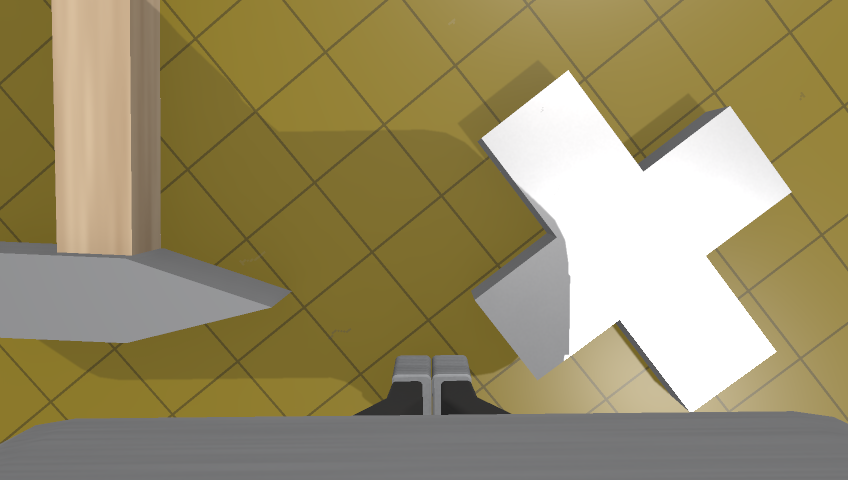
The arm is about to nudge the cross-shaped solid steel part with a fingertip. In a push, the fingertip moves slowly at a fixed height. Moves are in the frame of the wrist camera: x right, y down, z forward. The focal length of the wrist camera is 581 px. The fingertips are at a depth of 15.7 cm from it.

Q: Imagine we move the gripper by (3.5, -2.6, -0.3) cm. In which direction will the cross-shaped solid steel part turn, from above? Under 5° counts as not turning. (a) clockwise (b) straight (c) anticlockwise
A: b

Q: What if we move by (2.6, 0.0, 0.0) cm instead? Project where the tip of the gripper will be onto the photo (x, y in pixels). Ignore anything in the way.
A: (527, 396)

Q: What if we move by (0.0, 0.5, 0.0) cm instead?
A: (431, 415)
